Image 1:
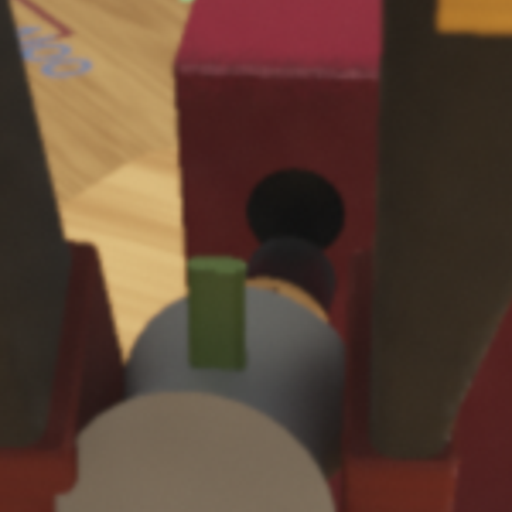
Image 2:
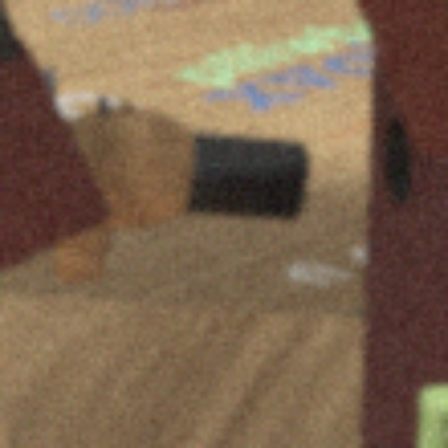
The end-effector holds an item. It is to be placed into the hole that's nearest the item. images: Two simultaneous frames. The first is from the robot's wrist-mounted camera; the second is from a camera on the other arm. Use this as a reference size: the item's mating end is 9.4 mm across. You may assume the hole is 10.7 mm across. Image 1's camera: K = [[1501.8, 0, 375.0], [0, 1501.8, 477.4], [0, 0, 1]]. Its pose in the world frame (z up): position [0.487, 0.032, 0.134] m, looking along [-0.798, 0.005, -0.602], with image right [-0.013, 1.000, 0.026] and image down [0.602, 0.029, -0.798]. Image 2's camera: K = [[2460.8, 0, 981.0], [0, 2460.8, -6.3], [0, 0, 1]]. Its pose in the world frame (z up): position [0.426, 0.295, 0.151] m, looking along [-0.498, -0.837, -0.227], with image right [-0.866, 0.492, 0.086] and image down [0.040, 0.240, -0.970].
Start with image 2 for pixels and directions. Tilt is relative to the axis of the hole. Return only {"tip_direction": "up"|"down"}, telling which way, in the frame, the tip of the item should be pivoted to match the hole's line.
{"tip_direction": "up"}

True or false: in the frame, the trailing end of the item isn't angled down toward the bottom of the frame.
True

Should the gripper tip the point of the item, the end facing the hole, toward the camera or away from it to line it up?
Away from it

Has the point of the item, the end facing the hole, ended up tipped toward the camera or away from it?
Toward the camera

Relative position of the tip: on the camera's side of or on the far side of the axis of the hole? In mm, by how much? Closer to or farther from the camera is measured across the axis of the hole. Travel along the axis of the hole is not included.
0 mm
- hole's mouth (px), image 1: (295, 214)
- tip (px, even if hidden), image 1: (291, 279)
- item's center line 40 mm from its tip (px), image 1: (217, 464)
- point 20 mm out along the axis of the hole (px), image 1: (284, 309)
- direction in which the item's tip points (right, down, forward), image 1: [0.10, -0.48, 0.87]
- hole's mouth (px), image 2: (398, 161)
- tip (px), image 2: (299, 181)
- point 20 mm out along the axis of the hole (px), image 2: (224, 174)
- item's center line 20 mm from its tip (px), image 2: (119, 166)
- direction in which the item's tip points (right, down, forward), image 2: [0.88, 0.12, 0.45]
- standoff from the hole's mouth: 12 mm
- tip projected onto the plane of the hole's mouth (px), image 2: (398, 174)
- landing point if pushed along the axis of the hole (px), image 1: (297, 226)

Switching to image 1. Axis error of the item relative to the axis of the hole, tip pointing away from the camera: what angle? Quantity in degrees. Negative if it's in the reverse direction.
7.6

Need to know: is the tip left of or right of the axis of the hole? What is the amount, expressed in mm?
0 mm
